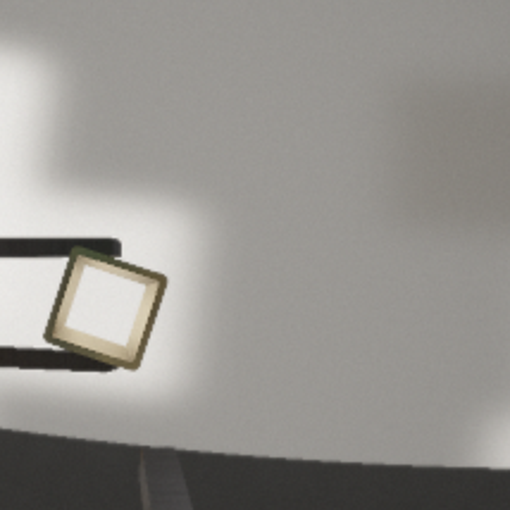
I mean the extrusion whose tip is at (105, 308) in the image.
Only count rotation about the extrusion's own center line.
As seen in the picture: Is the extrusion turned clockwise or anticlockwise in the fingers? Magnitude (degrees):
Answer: 17.5° clockwise
